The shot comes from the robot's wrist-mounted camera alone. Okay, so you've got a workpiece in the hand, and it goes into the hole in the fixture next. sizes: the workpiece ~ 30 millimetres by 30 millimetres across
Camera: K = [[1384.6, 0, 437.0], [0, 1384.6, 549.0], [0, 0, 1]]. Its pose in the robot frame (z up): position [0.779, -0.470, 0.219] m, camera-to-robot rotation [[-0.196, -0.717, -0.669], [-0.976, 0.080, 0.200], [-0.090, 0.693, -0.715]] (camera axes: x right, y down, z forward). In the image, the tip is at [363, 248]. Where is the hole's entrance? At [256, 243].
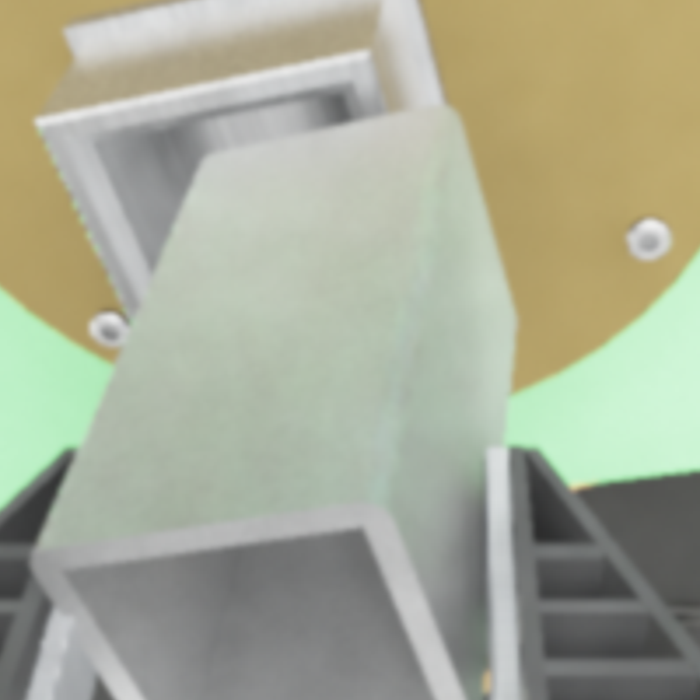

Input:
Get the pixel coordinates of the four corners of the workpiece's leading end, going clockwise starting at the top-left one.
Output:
[193, 157], [455, 100], [520, 331], [285, 372]
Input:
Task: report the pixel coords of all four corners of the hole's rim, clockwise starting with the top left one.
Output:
[87, 151], [341, 100], [412, 329], [184, 365]
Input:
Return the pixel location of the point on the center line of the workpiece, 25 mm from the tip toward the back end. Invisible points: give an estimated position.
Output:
[331, 379]
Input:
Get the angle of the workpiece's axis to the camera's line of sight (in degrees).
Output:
33
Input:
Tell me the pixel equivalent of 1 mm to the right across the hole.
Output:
8.6
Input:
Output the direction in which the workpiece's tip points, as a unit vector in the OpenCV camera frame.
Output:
[0.09, -0.69, 0.72]
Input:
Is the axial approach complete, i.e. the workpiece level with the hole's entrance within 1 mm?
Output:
No
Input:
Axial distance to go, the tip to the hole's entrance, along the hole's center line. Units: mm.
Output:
3.2 mm
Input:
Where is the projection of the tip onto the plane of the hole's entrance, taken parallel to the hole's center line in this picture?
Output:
[366, 233]
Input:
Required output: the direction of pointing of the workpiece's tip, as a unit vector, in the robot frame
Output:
[0.00, 0.00, -1.00]
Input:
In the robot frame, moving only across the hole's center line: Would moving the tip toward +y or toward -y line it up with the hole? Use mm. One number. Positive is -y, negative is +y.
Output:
-13.4
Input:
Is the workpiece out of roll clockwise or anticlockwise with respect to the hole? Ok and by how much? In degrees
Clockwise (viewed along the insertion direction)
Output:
1° anticlockwise
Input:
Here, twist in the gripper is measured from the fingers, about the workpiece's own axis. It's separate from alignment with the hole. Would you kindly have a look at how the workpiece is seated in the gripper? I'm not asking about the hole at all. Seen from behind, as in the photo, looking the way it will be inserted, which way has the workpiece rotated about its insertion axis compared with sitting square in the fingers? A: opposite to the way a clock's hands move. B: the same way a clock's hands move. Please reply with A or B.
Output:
A
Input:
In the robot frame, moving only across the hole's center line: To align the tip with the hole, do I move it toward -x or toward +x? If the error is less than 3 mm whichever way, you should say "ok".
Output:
ok
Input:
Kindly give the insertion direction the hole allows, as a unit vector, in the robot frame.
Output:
[0.00, 0.00, -1.00]
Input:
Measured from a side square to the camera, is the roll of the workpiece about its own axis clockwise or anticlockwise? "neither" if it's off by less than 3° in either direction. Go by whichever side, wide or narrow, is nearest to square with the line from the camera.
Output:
Anticlockwise
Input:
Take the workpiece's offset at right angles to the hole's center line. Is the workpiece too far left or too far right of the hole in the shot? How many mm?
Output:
Right, 12.0 mm
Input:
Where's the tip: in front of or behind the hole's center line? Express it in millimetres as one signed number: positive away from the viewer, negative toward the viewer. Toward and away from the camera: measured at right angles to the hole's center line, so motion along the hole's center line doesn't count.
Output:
-6.1
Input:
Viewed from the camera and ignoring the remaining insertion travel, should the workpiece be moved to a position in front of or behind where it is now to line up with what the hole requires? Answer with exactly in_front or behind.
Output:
behind
